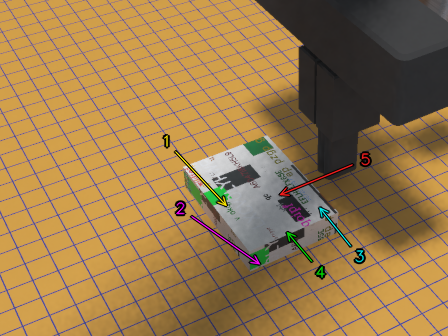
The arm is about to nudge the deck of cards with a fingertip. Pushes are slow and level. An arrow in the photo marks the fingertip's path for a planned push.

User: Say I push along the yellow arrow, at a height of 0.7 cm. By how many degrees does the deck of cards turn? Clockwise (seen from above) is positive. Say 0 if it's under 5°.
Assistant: -15
